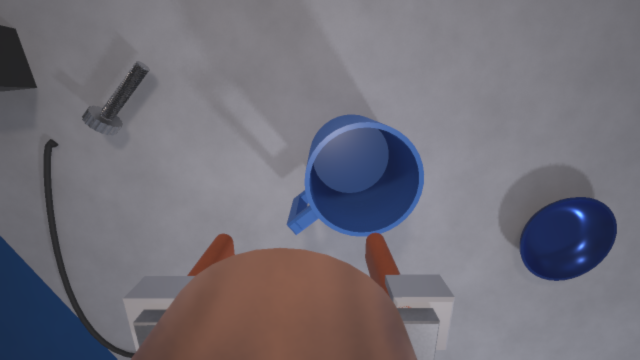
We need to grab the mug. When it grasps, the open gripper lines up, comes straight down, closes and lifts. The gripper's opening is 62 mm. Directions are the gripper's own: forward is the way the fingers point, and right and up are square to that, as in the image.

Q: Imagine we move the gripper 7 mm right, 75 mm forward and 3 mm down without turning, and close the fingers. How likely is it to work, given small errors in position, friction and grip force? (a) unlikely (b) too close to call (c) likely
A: c

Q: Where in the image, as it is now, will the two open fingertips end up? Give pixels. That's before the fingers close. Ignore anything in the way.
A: [274, 199] and [358, 199]
